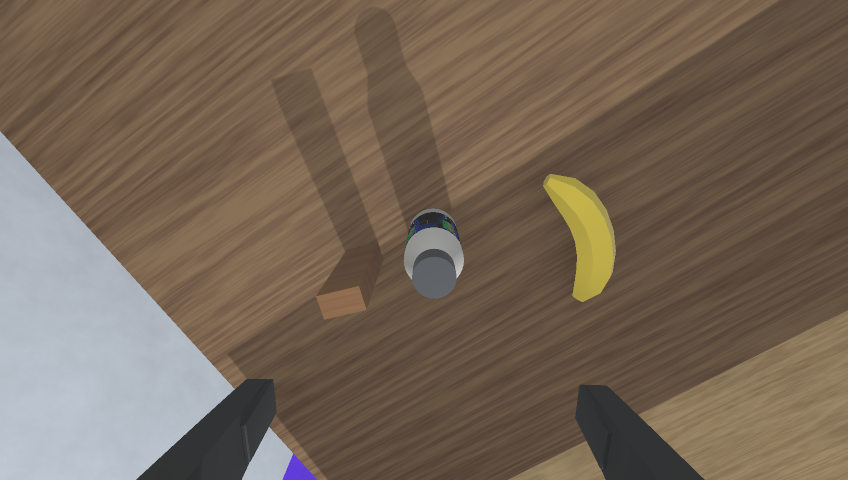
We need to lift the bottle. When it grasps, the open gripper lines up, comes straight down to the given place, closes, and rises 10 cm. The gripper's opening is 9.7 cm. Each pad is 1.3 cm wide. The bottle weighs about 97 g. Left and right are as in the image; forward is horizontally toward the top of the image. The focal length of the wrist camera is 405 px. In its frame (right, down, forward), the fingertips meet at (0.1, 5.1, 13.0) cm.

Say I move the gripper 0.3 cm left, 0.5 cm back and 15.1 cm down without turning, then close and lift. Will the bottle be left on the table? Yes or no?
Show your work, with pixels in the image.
Open fingertips: (352, 259) and (494, 261)
Their height above the table: 8.9 cm
Way in: clear.
The fingers overlap it by 2.4 cm from their tips.
Width at the pads: 3.3 cm
Once gripped, the pads press on it about 25° from head-on.
Weight: about 97 g
Center of mass: (433, 248), 0.3 cm horizontally from the middle of where it's gripped
The pads can hold that.
Answer: No
